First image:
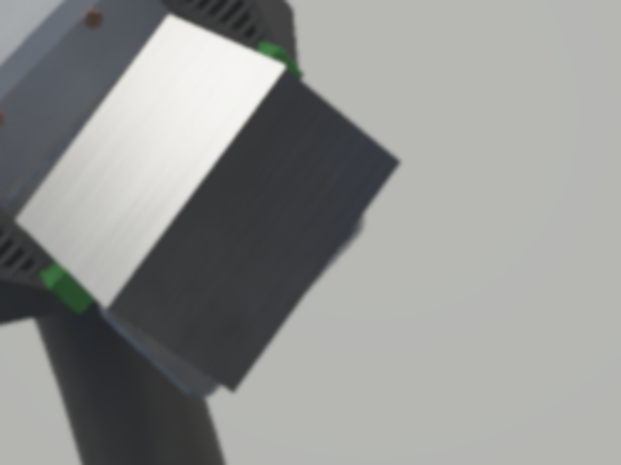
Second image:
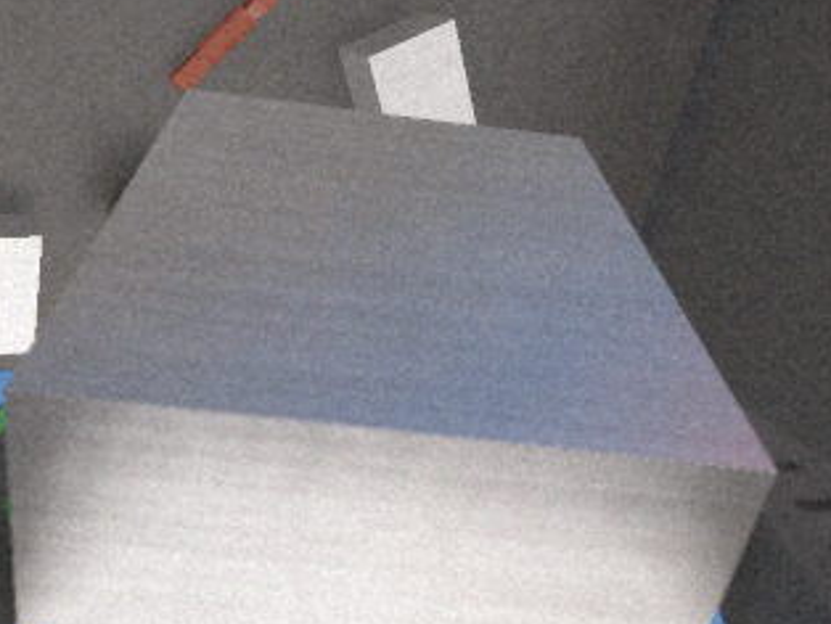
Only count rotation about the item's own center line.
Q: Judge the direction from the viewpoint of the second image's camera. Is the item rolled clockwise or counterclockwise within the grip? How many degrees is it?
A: clockwise, 7°
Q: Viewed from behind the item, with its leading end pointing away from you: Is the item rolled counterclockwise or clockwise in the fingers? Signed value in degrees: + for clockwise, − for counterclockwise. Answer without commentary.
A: 7
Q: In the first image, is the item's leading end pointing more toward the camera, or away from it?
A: toward
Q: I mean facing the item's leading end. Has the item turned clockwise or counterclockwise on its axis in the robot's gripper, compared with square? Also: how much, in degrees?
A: counterclockwise, 7°
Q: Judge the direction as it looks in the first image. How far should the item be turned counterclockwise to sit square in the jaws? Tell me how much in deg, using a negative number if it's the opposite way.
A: -7
